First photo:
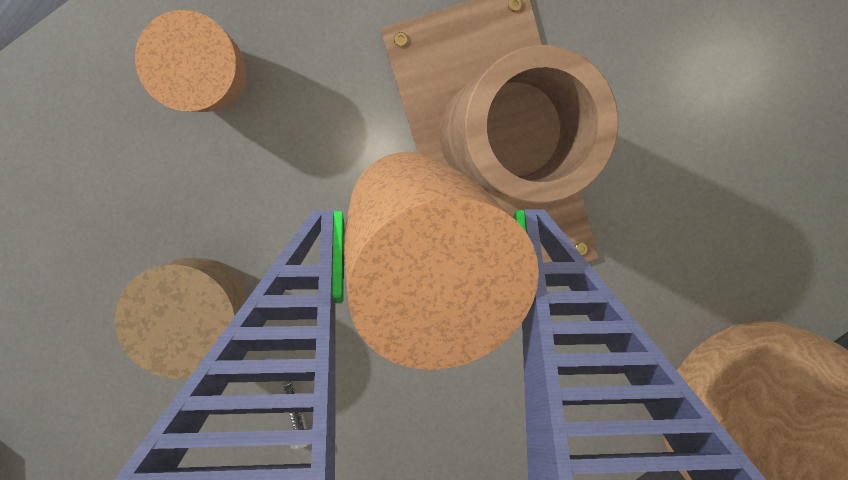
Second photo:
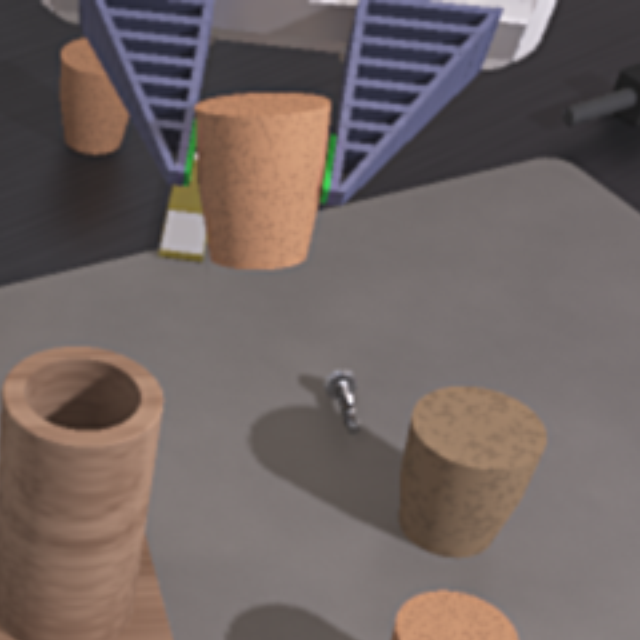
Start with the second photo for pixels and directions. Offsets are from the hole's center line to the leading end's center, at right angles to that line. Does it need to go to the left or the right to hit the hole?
left
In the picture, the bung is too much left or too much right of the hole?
Too much right
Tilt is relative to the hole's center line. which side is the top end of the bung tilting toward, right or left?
left
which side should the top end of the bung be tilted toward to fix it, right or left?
right
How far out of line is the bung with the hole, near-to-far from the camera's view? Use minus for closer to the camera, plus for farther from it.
+15.3 mm
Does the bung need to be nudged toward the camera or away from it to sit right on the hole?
Toward it
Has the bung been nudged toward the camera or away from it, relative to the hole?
Away from it
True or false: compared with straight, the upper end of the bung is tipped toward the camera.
False
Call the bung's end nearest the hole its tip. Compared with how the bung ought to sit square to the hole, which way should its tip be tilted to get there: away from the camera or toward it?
Away from the camera
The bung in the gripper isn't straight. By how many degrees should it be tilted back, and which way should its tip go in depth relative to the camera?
18°, tip away from the camera
